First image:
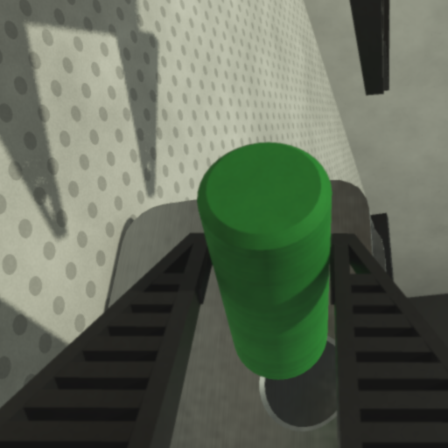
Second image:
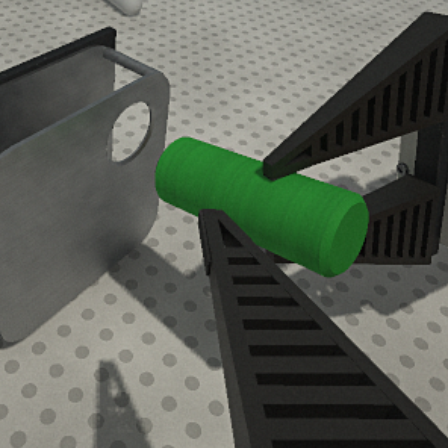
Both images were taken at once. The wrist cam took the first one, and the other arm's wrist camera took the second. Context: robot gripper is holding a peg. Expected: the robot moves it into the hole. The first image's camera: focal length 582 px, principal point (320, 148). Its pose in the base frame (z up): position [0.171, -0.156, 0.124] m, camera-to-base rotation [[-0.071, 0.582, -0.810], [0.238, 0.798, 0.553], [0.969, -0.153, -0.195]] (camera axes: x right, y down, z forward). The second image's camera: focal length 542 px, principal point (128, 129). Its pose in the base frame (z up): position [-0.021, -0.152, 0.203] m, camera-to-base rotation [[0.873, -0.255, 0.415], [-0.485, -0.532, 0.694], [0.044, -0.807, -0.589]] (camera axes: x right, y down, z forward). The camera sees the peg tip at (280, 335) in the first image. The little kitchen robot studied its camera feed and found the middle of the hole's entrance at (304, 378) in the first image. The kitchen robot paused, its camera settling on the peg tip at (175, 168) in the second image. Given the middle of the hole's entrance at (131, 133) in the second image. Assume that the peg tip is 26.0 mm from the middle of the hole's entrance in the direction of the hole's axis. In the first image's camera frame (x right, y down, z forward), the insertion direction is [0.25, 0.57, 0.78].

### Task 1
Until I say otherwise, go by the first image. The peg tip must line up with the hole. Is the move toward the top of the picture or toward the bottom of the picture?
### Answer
down
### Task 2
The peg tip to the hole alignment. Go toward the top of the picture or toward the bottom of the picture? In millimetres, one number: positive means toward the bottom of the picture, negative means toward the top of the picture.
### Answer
4.9
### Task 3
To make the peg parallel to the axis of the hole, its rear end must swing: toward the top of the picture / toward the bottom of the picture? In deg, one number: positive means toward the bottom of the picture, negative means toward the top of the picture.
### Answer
5.1
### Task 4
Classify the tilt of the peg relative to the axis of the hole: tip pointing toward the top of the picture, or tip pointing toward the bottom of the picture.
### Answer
down
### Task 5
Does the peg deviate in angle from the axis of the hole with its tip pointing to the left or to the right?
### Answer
left
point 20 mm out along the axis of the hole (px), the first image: (285, 360)
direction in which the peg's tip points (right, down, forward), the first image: [0.00, 0.66, 0.75]
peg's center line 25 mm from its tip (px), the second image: (230, 190)
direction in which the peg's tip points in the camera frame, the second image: [-0.66, -0.24, 0.71]
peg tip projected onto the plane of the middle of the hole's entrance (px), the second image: (123, 138)
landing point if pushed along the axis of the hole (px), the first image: (306, 362)
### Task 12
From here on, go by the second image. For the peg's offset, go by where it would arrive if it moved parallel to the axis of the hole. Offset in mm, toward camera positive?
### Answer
3.8 mm
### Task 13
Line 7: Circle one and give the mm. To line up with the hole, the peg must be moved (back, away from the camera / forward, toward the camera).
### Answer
Back, away from the camera, 3.8 mm
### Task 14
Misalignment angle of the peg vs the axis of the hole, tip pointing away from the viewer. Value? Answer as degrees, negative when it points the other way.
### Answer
13.9
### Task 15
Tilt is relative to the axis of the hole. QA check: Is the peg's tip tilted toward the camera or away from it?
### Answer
The tip is tilted 13.9° away from the camera.
